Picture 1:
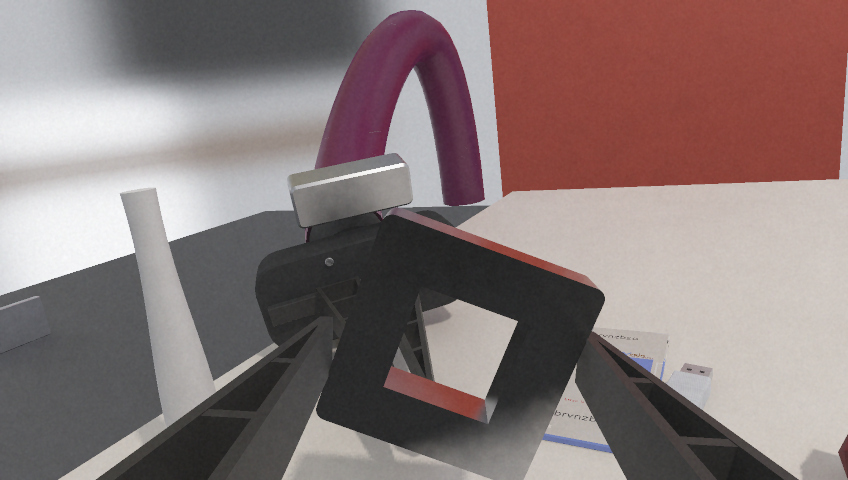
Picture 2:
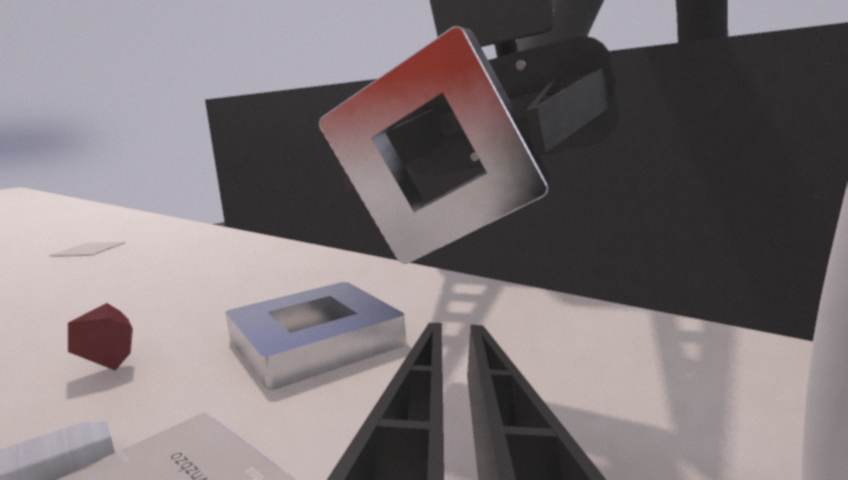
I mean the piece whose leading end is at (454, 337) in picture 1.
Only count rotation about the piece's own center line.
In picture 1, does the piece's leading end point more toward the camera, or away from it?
away

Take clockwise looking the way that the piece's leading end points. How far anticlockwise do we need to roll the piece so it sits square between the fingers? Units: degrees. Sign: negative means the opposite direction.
17
